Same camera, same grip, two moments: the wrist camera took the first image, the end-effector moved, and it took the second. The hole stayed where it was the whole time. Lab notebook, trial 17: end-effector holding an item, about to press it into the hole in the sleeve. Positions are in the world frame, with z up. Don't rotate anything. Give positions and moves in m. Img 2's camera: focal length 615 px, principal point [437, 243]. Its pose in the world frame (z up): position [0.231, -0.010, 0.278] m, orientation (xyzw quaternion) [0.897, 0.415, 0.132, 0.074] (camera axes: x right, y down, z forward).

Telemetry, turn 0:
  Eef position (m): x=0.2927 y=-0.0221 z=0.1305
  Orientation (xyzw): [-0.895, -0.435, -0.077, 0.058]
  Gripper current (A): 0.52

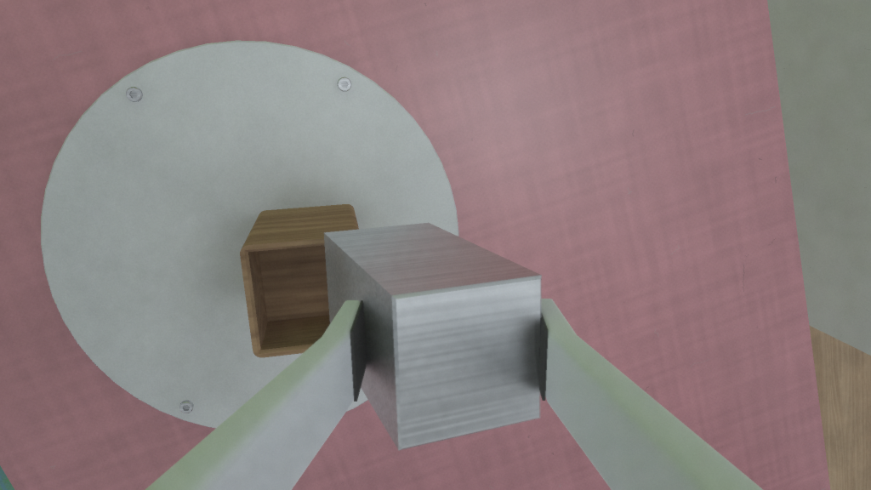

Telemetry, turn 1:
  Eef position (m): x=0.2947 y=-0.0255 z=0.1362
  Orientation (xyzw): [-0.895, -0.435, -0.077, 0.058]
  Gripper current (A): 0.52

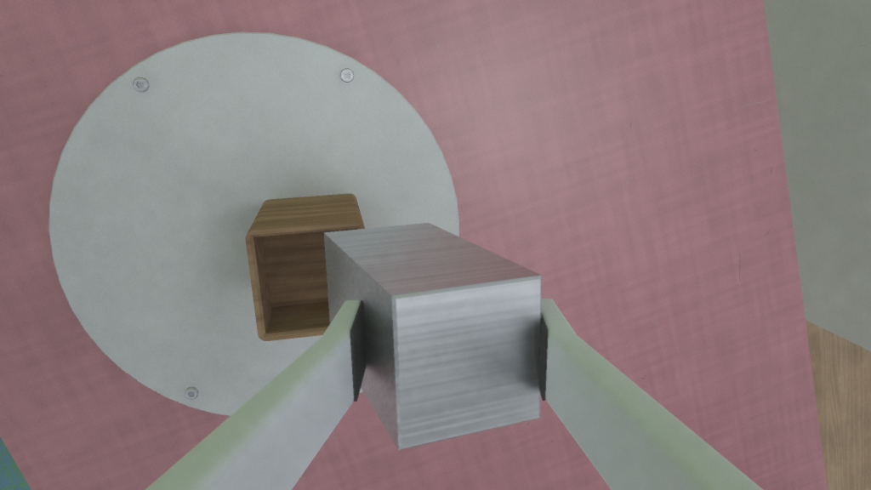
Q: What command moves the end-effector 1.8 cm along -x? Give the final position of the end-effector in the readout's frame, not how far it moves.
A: x=0.2767 y=-0.0255 z=0.1362

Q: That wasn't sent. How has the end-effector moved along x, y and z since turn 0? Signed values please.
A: x=0.0020 y=-0.0034 z=0.0057
